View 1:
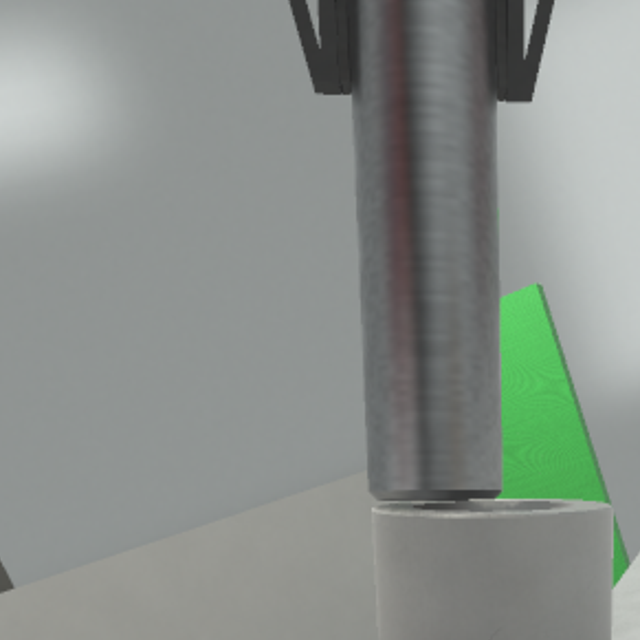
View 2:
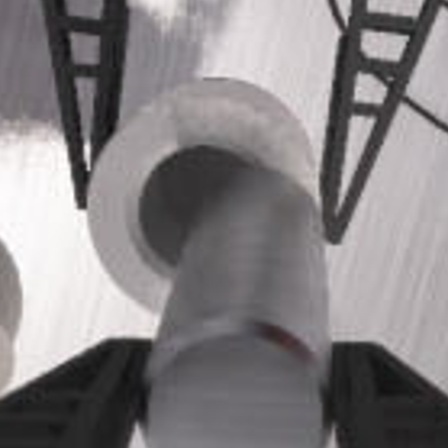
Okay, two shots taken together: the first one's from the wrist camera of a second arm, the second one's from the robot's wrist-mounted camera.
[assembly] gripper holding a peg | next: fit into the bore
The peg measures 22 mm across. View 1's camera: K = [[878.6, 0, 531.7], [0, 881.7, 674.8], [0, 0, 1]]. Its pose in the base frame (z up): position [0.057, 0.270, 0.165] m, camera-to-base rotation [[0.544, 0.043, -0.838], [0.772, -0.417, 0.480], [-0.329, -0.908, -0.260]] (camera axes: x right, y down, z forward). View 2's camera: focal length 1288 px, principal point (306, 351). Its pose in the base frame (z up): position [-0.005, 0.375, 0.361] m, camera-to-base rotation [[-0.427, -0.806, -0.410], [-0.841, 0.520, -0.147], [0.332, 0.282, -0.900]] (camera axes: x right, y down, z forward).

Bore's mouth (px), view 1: (493, 505)
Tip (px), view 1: (436, 500)
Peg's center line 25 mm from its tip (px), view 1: (431, 340)
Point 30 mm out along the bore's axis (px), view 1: (489, 308)
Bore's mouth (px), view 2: (203, 214)
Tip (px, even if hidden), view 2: (258, 231)
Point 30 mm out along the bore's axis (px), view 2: (190, 250)
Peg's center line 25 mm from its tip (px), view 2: (253, 273)
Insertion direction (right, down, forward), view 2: [-0.01, -0.28, 0.96]
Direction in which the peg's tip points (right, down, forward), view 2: [0.00, -0.34, 0.94]
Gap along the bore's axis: 0.8 mm
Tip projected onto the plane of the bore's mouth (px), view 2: (258, 230)
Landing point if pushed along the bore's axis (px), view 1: (436, 505)

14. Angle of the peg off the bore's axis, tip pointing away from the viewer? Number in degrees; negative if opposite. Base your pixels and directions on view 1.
-4

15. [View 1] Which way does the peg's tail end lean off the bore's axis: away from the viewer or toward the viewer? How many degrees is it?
4° away

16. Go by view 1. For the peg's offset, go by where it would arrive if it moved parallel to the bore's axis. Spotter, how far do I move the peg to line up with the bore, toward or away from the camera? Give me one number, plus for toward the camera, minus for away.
+2.2 mm

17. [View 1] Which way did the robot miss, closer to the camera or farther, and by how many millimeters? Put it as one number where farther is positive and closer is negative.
+2.2 mm
